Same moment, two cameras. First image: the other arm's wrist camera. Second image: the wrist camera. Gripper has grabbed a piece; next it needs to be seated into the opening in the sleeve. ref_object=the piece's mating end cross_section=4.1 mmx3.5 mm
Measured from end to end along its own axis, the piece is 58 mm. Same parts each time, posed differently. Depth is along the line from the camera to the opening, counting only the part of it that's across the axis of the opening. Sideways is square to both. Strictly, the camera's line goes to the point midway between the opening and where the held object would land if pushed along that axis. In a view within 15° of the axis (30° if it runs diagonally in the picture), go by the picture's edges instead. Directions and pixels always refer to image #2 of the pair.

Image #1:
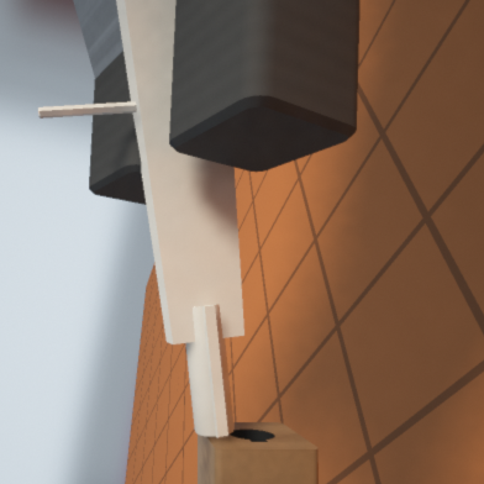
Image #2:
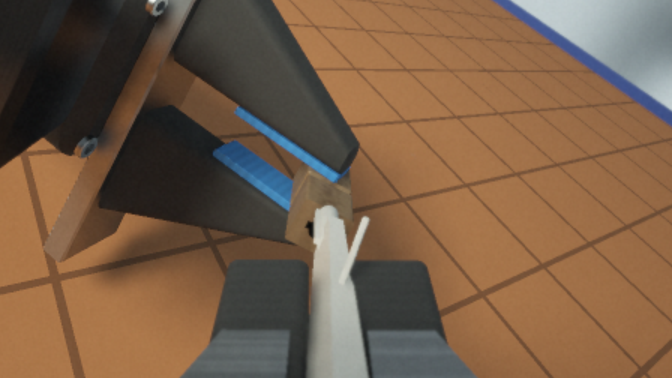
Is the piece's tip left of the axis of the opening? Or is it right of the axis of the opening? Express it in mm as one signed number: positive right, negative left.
1.5
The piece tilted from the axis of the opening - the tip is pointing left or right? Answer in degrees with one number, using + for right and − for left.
-1

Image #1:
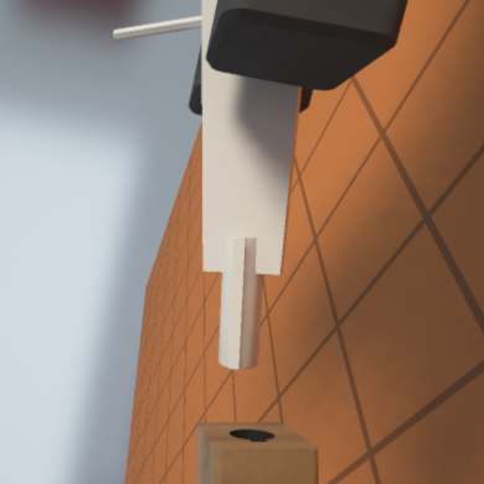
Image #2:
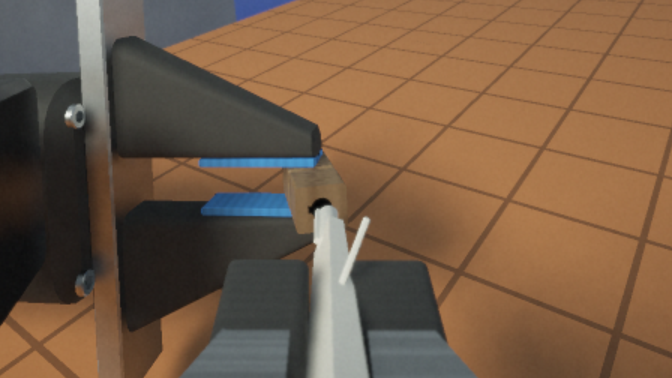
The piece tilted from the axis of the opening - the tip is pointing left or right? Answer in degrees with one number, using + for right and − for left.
10

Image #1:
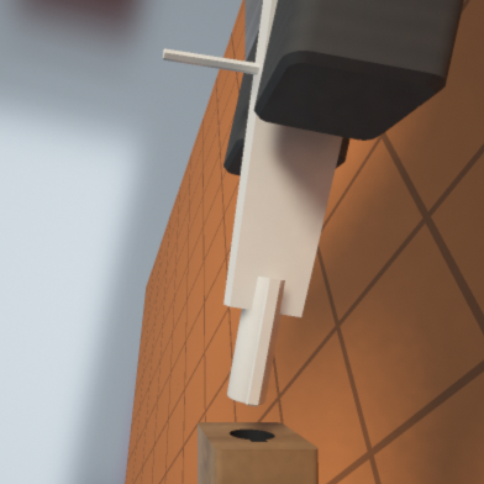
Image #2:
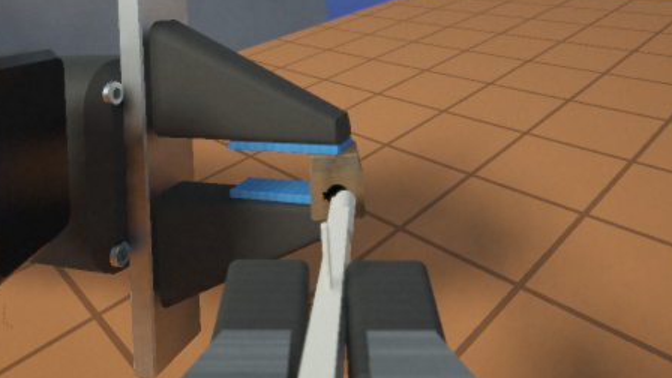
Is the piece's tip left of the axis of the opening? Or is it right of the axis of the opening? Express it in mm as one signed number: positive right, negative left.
1.3
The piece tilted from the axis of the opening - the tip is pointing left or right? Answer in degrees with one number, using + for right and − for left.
6

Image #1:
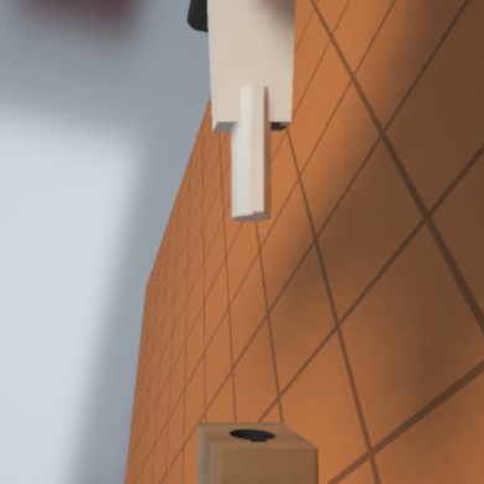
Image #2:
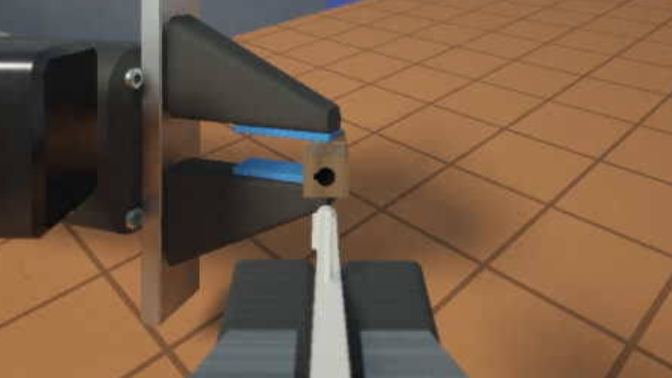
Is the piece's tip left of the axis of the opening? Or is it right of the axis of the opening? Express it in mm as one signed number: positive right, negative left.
0.0
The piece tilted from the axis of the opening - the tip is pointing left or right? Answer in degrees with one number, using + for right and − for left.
0

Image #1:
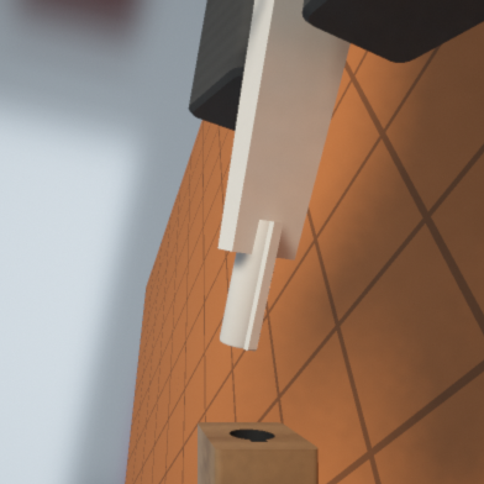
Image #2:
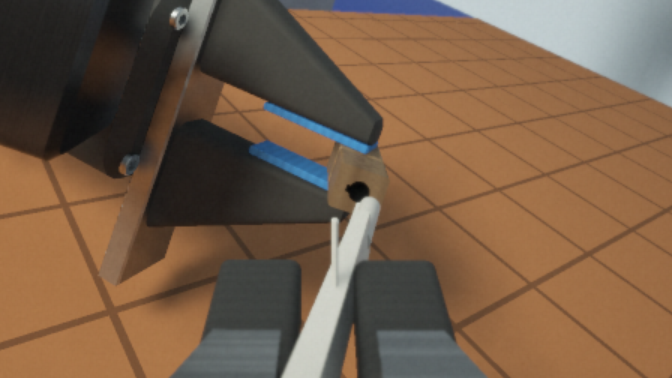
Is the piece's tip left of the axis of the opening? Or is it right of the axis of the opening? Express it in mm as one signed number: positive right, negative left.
1.5
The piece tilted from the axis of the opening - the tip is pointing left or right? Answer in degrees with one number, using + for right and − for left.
14

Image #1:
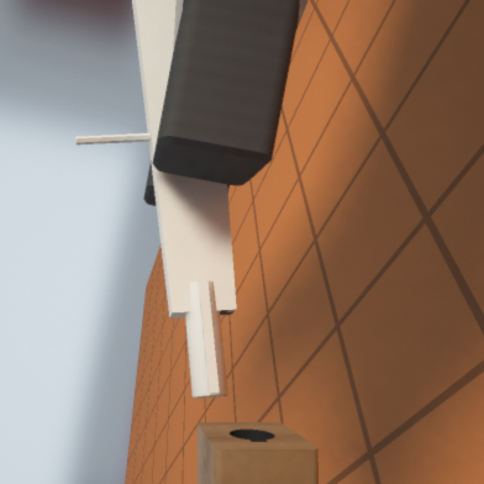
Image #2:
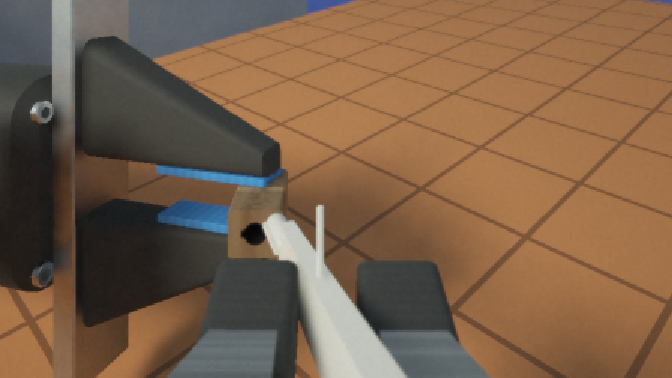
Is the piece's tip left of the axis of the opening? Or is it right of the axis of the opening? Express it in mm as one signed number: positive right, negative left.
3.3
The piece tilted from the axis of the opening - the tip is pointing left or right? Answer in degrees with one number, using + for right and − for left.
-13
